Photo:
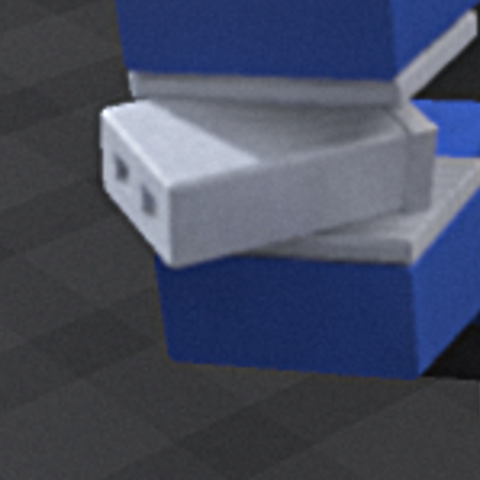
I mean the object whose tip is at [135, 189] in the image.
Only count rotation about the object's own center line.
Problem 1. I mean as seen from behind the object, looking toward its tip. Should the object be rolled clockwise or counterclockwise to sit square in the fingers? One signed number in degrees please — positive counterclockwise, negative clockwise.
-15.5

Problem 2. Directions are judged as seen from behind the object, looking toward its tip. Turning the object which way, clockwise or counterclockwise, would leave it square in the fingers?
Clockwise

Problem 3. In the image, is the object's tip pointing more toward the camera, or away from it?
Toward
